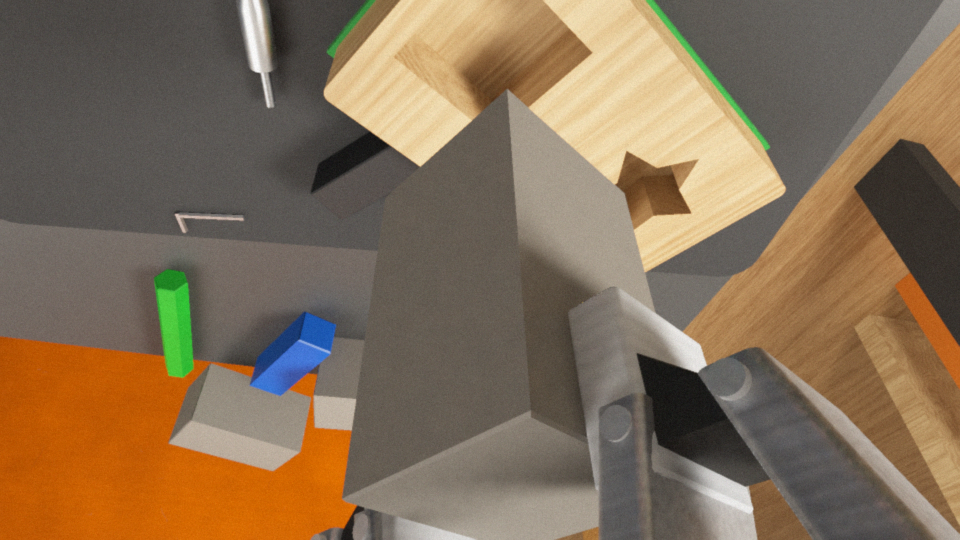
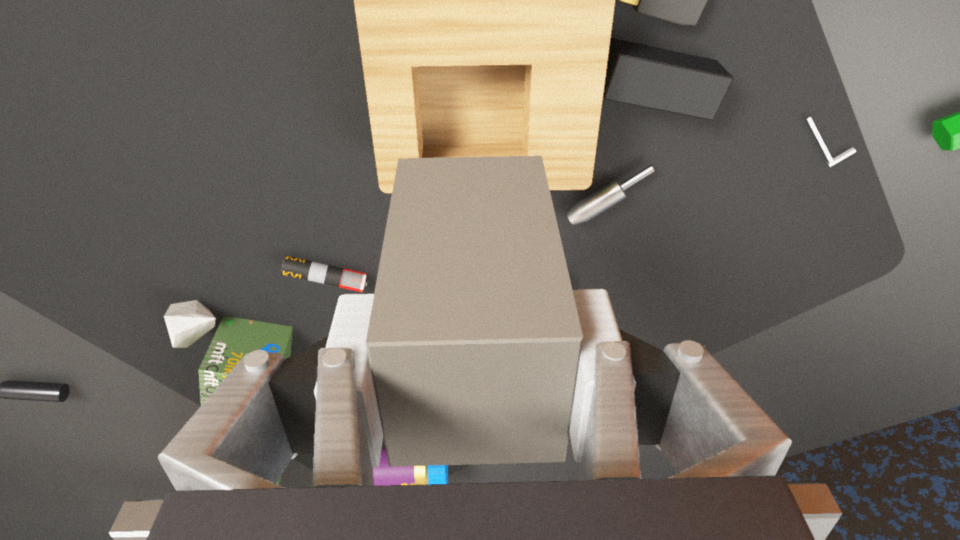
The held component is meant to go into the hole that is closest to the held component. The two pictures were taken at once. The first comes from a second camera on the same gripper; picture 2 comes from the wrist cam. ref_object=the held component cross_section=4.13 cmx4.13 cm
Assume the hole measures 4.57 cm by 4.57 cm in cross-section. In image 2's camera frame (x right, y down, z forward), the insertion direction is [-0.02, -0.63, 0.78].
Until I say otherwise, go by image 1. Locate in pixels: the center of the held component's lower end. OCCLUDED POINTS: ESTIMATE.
[504, 193]
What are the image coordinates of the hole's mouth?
[493, 54]
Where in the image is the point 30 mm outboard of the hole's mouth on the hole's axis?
[495, 107]
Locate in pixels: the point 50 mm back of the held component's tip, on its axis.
[514, 370]
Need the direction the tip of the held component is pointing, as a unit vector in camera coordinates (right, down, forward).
[-0.01, -0.75, 0.66]
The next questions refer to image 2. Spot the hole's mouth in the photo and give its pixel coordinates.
[472, 122]
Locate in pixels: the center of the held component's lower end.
[471, 216]
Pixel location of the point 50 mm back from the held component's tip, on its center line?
[474, 329]
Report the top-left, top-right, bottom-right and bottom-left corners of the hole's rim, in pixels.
[411, 66], [531, 64], [526, 171], [419, 173]
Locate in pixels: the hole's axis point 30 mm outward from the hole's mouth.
[473, 157]
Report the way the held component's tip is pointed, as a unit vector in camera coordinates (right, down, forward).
[-0.03, -0.63, 0.78]
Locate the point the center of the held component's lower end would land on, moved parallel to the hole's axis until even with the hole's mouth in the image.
[469, 121]
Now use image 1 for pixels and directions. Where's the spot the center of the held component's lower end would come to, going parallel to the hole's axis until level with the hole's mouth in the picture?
[496, 52]
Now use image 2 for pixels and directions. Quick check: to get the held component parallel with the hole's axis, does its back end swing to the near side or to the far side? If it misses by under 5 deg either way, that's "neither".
neither
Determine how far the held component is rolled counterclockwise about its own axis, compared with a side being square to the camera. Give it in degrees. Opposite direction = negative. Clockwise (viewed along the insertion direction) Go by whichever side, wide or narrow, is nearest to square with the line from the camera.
0
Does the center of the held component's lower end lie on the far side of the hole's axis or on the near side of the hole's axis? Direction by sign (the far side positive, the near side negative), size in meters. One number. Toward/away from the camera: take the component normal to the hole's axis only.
-0.0003
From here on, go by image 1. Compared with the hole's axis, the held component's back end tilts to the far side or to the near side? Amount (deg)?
0 deg
